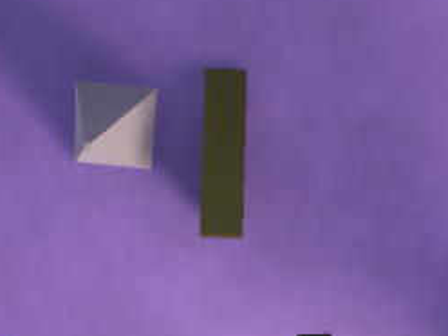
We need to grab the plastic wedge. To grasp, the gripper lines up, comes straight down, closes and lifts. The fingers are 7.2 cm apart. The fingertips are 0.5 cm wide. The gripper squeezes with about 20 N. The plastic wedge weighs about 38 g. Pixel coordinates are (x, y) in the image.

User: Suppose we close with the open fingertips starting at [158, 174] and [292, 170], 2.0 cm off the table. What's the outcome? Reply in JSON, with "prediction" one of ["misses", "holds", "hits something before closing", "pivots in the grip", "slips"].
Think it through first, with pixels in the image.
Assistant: Way in: clear.
The fingers overlap it by 1.2 cm from their tips.
Width at the pads: 2.2 cm
Once gripped, the pads press on it head-on.
Weight: about 38 g
Center of mass: [222, 171], 0.1 cm horizontally from the middle of where it's gripped
The pads can hold that.
Answer: {"prediction": "holds"}
